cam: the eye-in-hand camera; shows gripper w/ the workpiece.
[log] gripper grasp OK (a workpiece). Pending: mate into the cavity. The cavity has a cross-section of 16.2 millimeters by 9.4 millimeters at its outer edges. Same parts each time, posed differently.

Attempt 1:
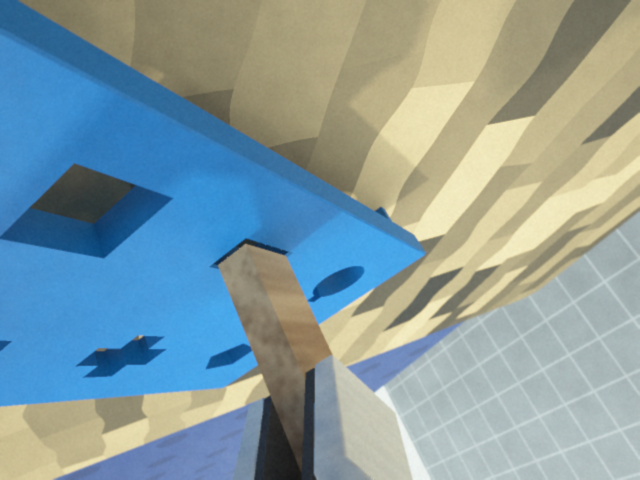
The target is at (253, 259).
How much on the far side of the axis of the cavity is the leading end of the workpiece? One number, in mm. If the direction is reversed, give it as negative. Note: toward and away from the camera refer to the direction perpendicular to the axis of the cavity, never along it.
0.0
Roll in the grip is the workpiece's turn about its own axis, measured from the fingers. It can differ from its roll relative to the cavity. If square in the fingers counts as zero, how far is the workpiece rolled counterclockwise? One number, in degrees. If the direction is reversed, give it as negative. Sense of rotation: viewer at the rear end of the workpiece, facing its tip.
0
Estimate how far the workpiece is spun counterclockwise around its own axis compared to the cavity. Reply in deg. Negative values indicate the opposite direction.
0
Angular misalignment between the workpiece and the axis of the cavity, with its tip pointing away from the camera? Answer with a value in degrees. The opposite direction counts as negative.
0

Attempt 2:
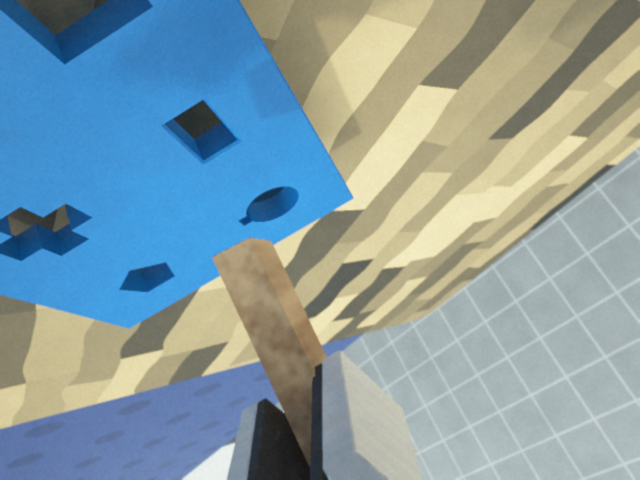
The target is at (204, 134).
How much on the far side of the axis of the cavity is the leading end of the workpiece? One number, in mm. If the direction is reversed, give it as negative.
0.4
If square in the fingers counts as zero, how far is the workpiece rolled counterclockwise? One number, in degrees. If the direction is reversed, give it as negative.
-12
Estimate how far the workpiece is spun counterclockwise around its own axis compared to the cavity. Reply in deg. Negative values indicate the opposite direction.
1
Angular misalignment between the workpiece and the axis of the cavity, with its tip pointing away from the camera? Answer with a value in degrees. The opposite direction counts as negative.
-18

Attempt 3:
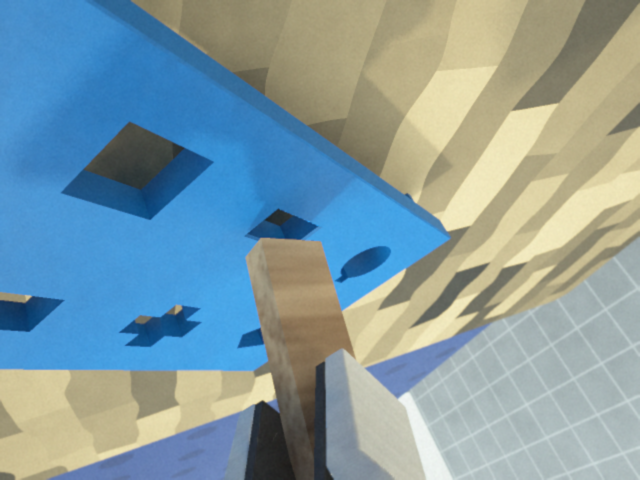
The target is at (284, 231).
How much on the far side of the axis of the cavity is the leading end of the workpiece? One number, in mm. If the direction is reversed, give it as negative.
-3.7
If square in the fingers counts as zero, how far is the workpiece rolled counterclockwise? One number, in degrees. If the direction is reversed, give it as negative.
26
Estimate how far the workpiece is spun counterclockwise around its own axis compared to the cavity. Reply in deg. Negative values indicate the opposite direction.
24
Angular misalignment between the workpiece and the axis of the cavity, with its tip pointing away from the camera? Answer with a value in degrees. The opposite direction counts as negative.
-1

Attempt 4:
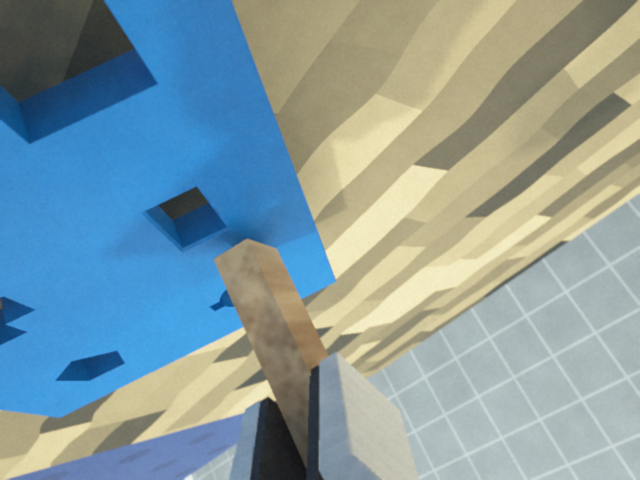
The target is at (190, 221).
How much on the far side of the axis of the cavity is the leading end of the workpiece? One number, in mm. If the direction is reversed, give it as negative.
14.3
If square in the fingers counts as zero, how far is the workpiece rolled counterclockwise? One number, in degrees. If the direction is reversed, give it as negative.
-9
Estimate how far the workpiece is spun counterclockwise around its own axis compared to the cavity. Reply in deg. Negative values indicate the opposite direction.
14
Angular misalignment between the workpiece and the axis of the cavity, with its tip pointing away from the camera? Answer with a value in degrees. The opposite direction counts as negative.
-9

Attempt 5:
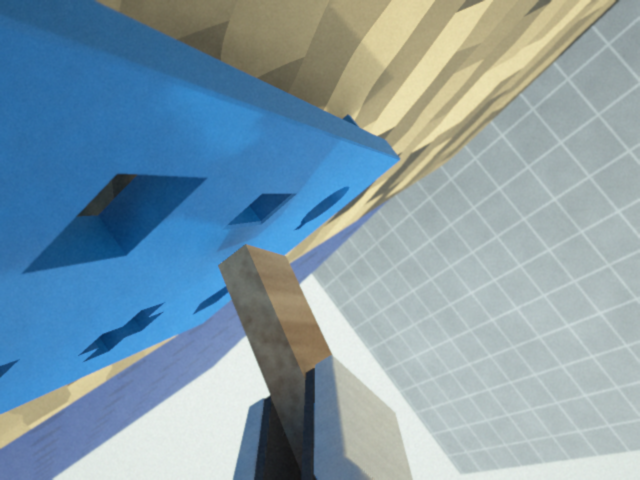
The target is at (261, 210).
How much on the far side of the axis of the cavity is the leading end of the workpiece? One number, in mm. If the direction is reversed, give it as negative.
11.7
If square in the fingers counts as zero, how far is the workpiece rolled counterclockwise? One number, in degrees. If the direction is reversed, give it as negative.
0
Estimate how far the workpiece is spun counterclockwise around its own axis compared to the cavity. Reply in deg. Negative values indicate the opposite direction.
0
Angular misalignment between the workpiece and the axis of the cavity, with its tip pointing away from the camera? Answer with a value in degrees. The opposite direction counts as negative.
17
